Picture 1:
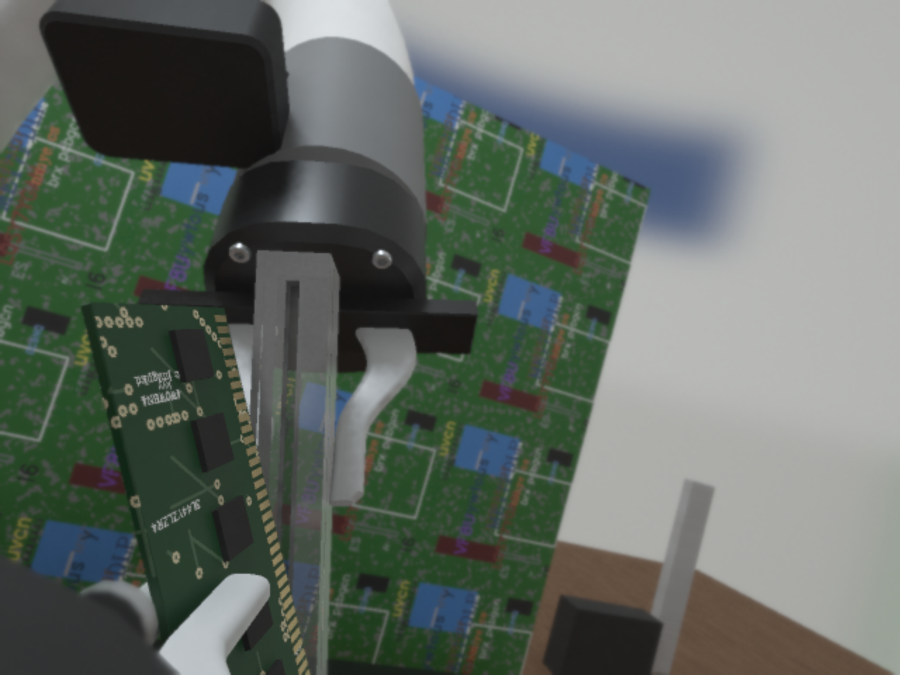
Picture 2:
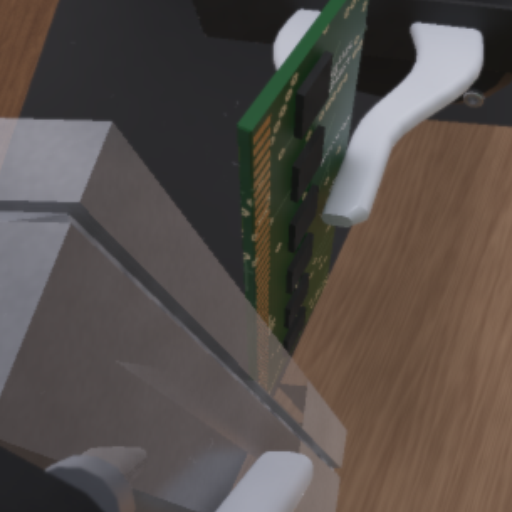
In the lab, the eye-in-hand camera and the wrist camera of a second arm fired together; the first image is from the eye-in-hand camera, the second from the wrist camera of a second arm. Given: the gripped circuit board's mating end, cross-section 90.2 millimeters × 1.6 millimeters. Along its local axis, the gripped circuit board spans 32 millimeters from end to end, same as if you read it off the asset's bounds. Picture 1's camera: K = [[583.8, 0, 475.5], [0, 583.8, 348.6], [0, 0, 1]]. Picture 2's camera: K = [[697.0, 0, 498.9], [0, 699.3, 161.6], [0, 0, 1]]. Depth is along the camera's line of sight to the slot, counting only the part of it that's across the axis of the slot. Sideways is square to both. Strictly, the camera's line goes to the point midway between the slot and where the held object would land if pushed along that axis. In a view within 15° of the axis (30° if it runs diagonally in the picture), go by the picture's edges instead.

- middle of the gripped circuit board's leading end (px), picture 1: (277, 550)
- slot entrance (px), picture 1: (283, 513)
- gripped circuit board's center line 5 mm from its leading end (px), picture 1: (264, 561)
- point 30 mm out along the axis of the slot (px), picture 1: (246, 551)
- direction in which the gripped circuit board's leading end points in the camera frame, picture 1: [0.10, -0.05, 0.99]
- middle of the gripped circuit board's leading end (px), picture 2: (250, 320)
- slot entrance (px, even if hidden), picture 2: (230, 344)
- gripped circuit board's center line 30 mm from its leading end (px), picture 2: (335, 172)
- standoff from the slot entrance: 5.5 mm
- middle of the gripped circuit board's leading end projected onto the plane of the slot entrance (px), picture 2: (242, 356)
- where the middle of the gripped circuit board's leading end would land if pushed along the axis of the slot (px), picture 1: (282, 543)
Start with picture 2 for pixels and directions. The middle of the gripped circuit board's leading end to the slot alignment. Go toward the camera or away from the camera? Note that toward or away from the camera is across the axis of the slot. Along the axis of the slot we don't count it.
toward
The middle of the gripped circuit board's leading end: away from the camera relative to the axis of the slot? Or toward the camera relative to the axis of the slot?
away
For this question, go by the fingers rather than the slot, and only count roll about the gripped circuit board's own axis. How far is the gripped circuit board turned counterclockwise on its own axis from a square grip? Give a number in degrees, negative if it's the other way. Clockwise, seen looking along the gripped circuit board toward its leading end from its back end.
14
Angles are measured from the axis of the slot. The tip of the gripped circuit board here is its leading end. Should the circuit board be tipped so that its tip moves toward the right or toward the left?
Its tip should move toward the right.
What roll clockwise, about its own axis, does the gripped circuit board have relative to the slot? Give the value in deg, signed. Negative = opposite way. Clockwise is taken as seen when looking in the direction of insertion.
-14
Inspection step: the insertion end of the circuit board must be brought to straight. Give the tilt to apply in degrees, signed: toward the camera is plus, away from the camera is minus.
-3°
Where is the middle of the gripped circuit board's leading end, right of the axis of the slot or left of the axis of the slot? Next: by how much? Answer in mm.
right, 1.9 mm
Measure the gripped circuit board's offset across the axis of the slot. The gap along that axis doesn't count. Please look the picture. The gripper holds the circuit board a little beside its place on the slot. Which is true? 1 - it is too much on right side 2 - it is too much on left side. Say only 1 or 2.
1
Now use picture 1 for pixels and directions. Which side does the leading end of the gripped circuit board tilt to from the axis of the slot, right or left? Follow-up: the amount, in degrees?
right, 14°
